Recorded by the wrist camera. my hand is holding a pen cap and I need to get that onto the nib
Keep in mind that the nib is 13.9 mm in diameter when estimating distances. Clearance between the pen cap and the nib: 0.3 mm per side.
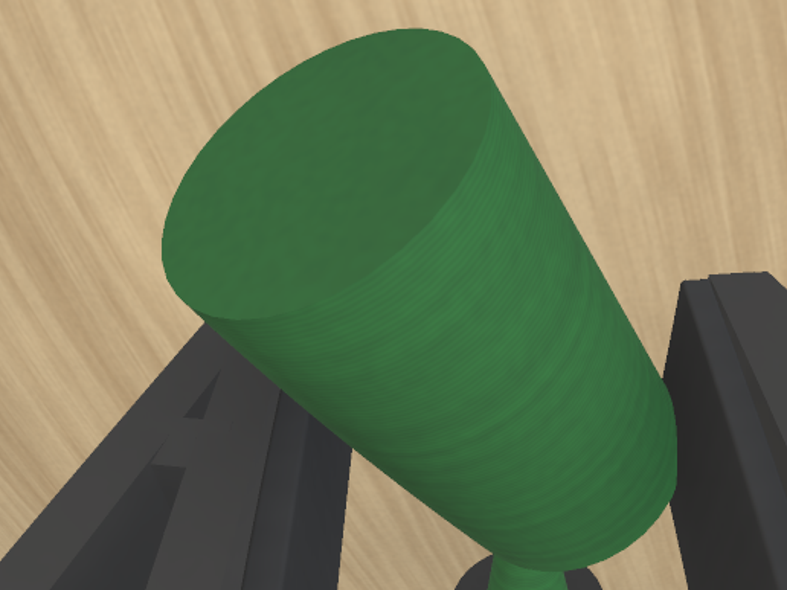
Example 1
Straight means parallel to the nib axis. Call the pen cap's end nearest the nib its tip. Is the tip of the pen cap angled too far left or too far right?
Too far right

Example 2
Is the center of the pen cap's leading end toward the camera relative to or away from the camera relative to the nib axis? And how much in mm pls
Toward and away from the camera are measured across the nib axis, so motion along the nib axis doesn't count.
0 mm

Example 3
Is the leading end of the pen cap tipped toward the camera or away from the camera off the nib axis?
Away
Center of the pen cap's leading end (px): [567, 459]
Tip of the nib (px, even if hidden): [525, 536]
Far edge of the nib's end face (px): [526, 515]
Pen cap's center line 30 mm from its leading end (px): [325, 171]
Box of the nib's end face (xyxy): [497, 515, 554, 558]

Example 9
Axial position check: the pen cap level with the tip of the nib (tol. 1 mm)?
No
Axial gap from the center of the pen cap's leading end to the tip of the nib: 8 mm
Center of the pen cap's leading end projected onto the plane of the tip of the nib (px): [565, 532]
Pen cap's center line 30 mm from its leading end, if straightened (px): [565, 29]
